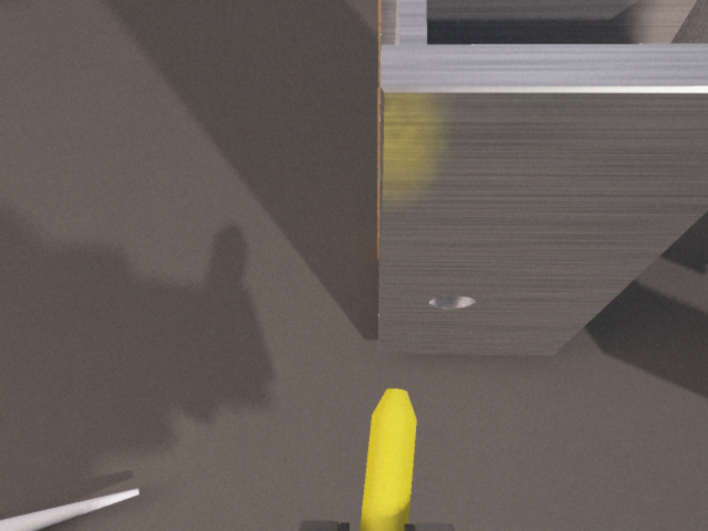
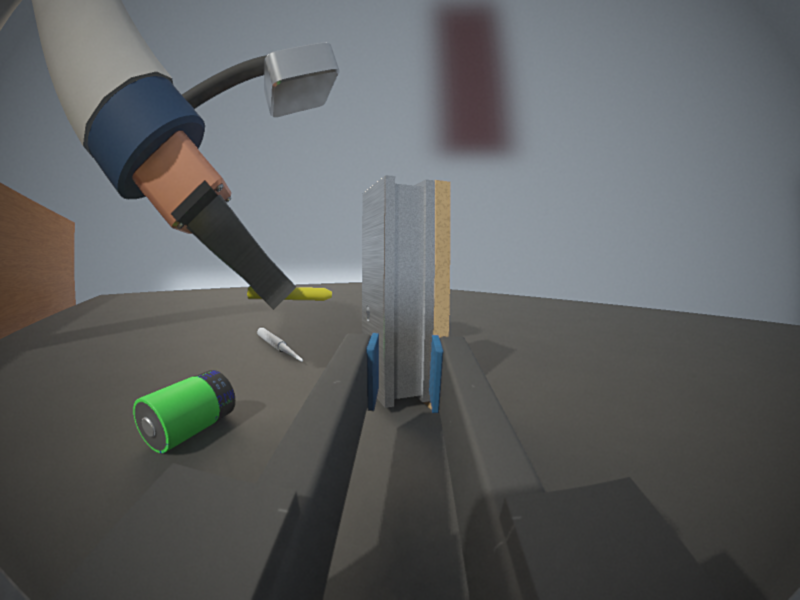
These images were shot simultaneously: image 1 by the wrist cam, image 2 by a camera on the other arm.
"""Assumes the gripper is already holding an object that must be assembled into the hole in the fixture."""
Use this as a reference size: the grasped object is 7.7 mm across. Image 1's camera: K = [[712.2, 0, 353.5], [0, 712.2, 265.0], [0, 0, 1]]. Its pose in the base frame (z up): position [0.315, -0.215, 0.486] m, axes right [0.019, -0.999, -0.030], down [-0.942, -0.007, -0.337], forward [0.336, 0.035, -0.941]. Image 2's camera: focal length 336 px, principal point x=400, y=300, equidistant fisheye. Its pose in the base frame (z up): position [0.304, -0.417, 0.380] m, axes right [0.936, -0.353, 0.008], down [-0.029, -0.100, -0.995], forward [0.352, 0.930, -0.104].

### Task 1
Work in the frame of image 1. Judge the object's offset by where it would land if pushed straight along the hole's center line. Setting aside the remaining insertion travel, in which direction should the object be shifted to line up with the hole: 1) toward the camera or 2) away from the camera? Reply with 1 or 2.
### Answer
2
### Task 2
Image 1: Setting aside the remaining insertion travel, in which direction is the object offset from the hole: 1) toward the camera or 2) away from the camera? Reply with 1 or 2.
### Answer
1
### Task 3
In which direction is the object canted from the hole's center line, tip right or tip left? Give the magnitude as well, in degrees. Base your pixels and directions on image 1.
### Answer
Right, 5.2 deg
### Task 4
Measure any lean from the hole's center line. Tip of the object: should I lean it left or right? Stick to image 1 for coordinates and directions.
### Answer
Left.
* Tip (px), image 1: x=396, y=391
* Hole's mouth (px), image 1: x=452, y=302
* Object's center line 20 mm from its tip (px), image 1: x=385, y=512
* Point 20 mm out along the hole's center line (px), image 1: x=455, y=405
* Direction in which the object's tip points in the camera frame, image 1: [0.11, -0.92, 0.37]
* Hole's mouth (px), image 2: x=367, y=313
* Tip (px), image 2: x=331, y=294
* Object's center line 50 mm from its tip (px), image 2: x=249, y=292
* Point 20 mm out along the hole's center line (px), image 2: x=333, y=314
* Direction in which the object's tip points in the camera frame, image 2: [0.96, 0.02, 0.27]
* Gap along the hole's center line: 19.3 mm
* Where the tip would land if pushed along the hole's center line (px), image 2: x=362, y=293
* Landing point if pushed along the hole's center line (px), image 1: x=396, y=285
